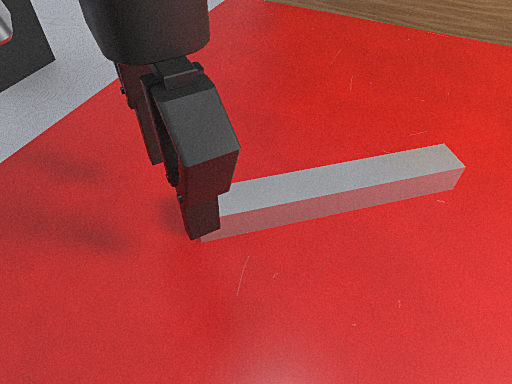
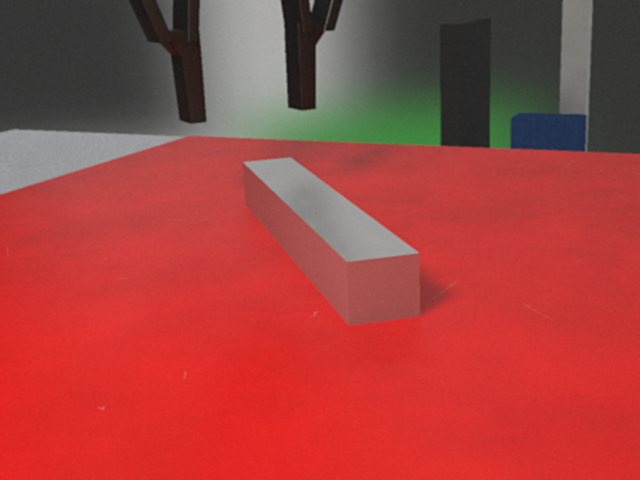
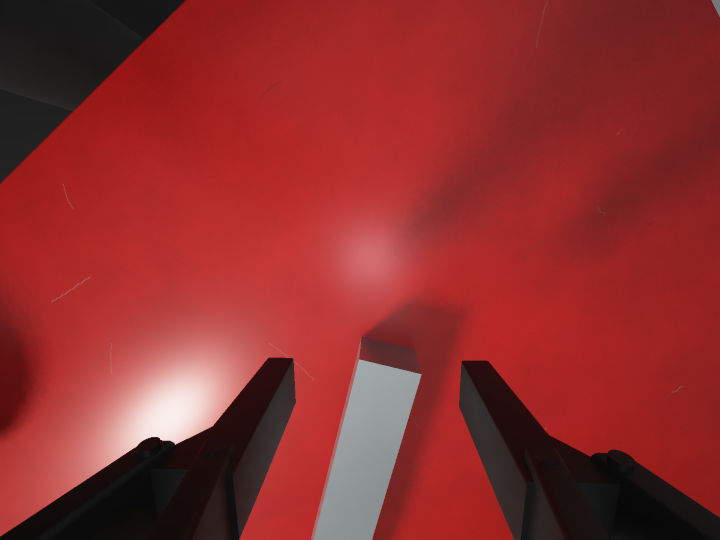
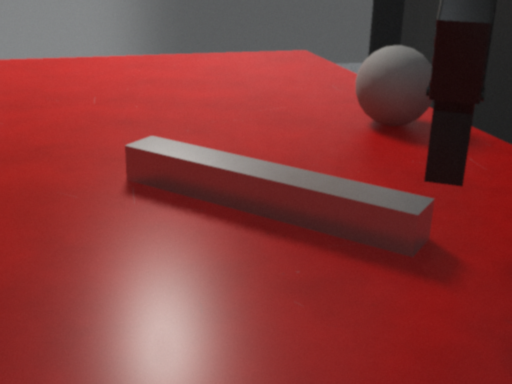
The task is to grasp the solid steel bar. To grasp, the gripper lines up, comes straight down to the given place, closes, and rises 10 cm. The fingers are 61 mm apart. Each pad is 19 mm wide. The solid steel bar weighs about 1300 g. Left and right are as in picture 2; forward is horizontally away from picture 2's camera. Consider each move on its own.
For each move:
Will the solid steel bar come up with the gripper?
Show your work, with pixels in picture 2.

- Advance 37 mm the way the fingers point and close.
Open fingertips: (205, 182) and (297, 169)
Their height above the table: 16 mm
Way in: clear.
The fingers overlap it by 10 mm from their tips.
They meet a corner or a slope.
That's too steep for friction to hold.
Answer: No

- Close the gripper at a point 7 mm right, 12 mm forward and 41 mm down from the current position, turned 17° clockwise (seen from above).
Open fingertips: (216, 181) and (313, 173)
Their height above the table: 12 mm
Way in: clear.
Between the pads: nothing. They close 6 mm to the side of it.
Answer: No
